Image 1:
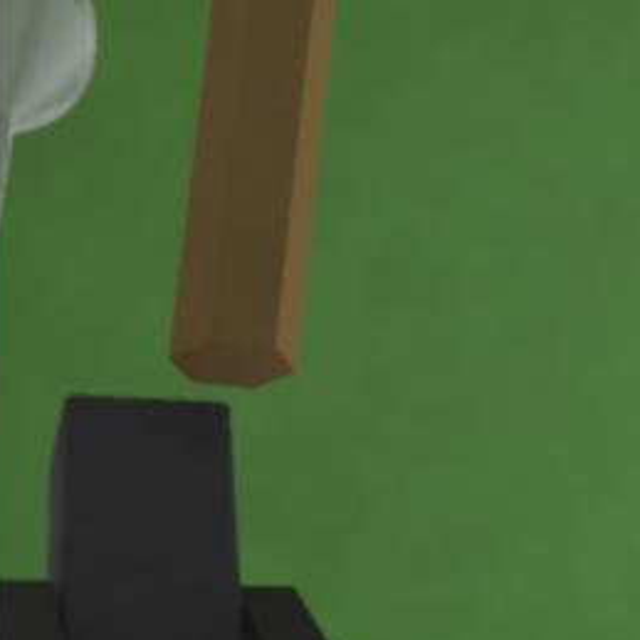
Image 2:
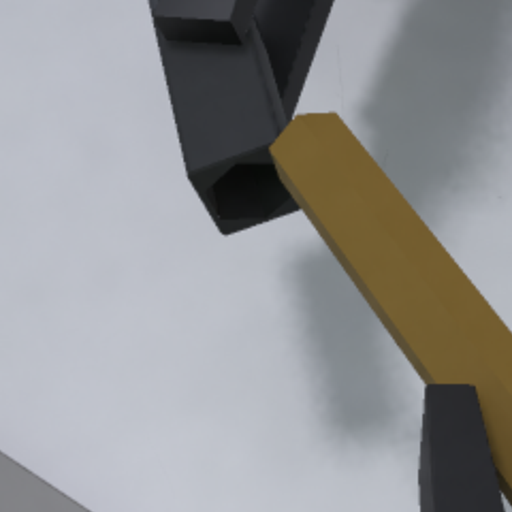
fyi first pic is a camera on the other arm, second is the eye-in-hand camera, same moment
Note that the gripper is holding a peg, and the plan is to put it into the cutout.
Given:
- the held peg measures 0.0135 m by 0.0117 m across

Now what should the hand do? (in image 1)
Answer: Swing the peg's tail end 8° to the left and 14° further from the camera, pivoting on its leading end. Turn it 3° anticlockwise, as seen from its tail end. Shift the peg 10.7 mm to the left and 9.3 mm further from the camera. Then slide it straight in.
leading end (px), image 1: (231, 365)
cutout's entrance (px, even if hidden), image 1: (135, 436)
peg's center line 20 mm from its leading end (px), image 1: (251, 195)
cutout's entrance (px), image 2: (251, 192)
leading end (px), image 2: (307, 146)
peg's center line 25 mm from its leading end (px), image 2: (384, 248)
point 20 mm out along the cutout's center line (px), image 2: (276, 292)
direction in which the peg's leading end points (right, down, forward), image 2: [-0.45, -0.71, 0.54]
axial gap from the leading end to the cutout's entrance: 2.0 mm
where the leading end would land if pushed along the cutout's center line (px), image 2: (304, 136)
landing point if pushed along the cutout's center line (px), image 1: (232, 380)

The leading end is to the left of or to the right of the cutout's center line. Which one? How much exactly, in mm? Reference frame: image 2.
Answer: right, 10.5 mm
